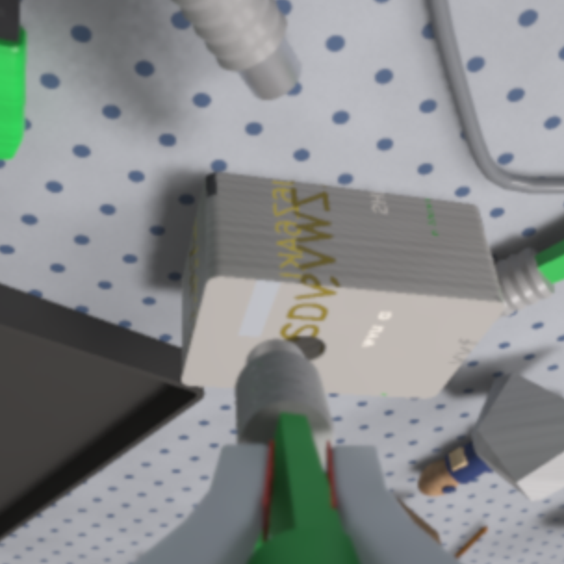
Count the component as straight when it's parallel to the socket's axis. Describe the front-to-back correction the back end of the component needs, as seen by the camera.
Leaning away from the camera
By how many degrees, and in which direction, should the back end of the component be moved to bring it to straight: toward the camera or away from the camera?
34°, away from the camera
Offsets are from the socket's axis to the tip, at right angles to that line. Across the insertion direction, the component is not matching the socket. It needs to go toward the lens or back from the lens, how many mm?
Back from the lens, 45.0 mm.
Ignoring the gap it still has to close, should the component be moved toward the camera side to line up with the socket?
No
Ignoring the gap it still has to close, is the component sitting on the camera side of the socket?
Yes
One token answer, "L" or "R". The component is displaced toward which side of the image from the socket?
L
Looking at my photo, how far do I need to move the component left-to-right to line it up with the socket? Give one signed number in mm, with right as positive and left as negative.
+5.8 mm
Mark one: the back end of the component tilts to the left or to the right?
right
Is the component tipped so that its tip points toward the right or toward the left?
Its tip points toward the left.
